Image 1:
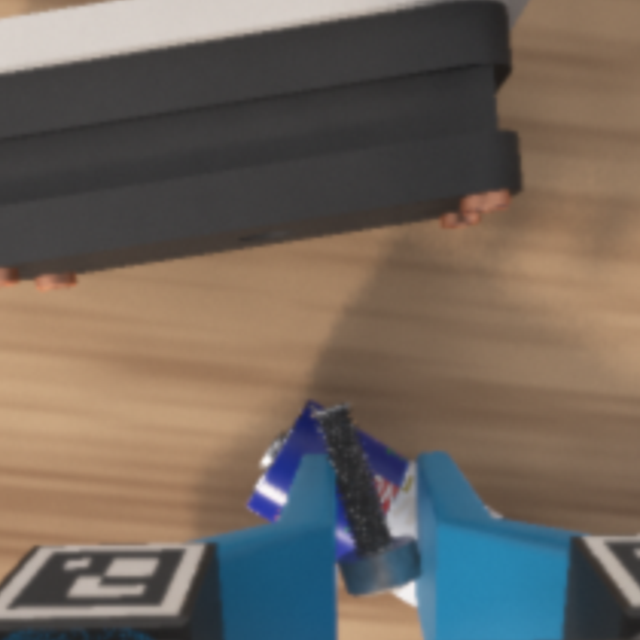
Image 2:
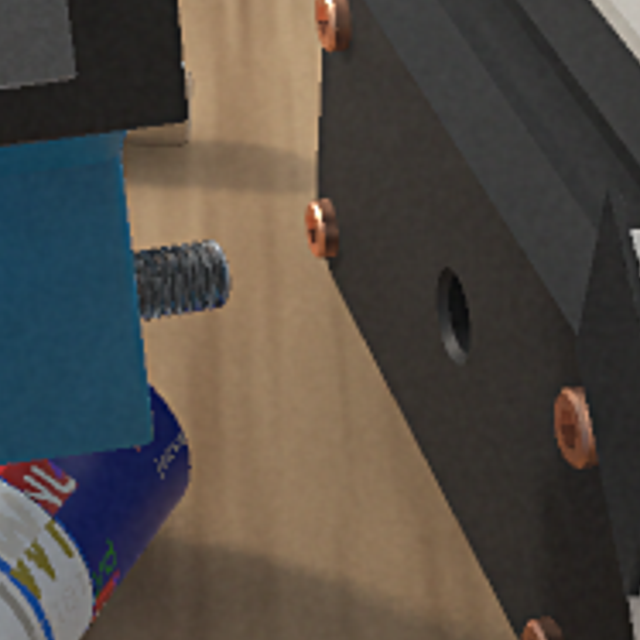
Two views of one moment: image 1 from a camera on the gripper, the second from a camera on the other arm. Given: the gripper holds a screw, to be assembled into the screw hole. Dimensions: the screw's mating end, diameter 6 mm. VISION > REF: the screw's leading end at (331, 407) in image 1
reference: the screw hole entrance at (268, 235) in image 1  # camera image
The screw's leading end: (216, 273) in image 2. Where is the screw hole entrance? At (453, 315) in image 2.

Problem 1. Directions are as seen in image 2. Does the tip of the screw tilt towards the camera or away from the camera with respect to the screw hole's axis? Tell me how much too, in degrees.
away, 11 deg
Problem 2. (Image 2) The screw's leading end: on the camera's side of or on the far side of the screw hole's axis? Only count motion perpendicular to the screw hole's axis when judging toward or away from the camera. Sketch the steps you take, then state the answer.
Image 2: tip at (216, 273), screw hole at (453, 315)
Image 1: tip at (331, 407), screw hole at (268, 235)
Let g be the gap along the axis, d the offset away from image 2's camera, and s the offset downward in image 2
s ≈ -6.7 mm
In image 2 it looks 18.8 mm out along the axis: 0.95 g + 0.31 d + 0.01 s = 18.8
In image 1 it looks 4.6 mm across the axis (right is positive): -0.74 d + 0.67 s = 4.6
Solving: g = 23.9 mm, d = -12.3 mm
So: camera's side
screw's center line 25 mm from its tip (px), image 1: (385, 579)
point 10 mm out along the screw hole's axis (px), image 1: (280, 307)
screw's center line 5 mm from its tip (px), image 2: (161, 282)
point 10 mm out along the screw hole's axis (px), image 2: (348, 332)
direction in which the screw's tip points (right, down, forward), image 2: [0.92, -0.17, 0.36]
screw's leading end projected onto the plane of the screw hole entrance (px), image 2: (487, 233)
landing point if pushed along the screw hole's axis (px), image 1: (302, 222)
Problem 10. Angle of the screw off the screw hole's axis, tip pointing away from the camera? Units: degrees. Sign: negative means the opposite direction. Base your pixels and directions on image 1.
6
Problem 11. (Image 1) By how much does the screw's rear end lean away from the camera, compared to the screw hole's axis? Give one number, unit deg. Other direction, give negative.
-6
